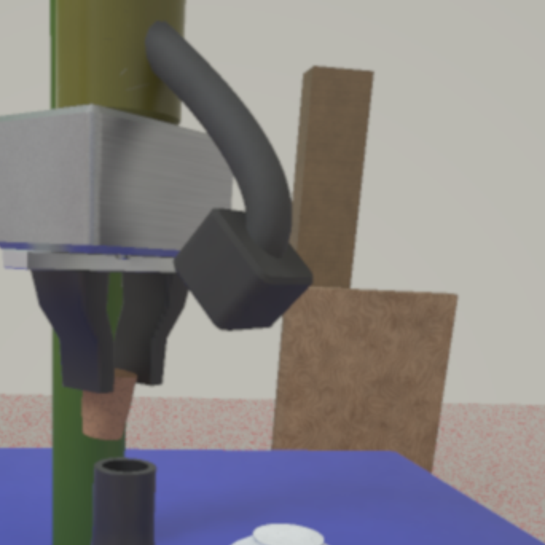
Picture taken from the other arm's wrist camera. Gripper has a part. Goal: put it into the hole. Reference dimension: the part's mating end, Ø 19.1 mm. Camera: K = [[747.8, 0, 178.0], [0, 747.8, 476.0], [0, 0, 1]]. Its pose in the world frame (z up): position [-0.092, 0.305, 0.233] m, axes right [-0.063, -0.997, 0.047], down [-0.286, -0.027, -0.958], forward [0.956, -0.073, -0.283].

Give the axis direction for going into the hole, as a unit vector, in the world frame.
[0.00, 0.00, -1.00]
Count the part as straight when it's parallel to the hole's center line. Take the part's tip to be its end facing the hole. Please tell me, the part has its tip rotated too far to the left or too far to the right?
Too far to the left.
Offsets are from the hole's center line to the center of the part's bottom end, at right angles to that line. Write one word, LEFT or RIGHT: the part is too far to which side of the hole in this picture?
LEFT
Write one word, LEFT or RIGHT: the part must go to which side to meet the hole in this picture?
RIGHT
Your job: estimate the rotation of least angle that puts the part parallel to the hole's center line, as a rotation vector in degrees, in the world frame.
[-7, 0, 0]
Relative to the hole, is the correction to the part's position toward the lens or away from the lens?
Away from the lens
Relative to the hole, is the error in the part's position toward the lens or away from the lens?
Toward the lens
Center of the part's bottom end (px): [102, 434]
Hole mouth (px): [125, 465]
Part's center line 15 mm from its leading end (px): [107, 397]
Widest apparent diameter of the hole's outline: 47 px
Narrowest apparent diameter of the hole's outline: 13 px
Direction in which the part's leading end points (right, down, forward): [-0.17, 0.95, 0.28]
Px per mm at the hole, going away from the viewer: 0.7
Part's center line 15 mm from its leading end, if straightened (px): [102, 396]
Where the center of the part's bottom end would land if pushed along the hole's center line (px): [101, 473]
